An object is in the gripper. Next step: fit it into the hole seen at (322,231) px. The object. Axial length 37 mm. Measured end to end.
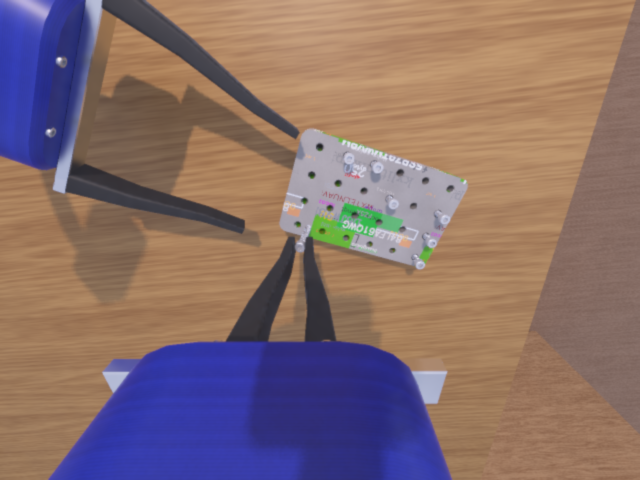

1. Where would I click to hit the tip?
(308, 227)
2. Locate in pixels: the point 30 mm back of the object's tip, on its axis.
(301, 243)
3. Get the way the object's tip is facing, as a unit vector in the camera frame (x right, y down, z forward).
[0.11, -0.41, 0.90]
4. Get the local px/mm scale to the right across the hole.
1.2
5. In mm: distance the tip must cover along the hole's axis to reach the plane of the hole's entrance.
0.9 mm
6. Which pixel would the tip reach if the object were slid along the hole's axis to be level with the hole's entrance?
(308, 227)
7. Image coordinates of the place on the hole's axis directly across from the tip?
(322, 232)
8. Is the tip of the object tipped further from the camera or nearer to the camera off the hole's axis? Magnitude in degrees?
nearer, 1°
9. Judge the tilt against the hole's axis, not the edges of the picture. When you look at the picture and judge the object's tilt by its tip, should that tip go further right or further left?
The tip should go further left.
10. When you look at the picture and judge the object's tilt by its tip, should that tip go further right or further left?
The tip should go further left.
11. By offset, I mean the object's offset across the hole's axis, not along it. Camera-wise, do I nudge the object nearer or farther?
farther
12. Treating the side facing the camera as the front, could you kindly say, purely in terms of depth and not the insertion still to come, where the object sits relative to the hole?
In front of it
